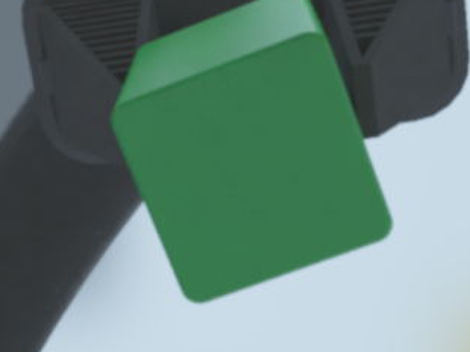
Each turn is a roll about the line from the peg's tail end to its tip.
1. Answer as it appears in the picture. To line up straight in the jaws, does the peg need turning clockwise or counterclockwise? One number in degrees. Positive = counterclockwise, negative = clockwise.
-13

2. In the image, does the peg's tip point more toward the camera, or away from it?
Toward

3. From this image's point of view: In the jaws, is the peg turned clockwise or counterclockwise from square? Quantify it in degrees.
Counterclockwise, 13 degrees
